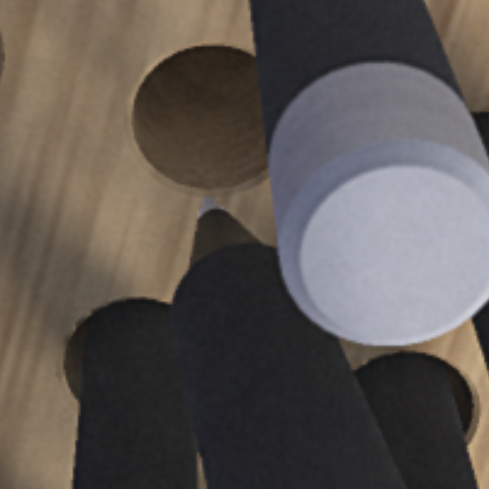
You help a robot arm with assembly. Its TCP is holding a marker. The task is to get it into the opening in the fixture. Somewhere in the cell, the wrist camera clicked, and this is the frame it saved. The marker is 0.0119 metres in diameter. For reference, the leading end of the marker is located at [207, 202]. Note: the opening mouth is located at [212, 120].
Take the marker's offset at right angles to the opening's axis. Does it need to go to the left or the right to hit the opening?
right
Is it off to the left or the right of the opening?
left
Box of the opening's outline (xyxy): [132, 47, 291, 191]
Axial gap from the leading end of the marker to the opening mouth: 10.6 mm
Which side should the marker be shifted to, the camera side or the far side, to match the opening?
The camera side, 3.7 mm.
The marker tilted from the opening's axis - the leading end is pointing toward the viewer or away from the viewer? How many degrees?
Away, 7°
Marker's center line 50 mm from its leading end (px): [291, 453]
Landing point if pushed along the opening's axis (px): [205, 154]
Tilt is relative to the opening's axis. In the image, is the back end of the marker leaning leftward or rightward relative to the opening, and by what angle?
Rightward, 6°
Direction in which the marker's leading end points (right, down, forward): [-0.23, -0.25, 0.94]
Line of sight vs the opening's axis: 25°
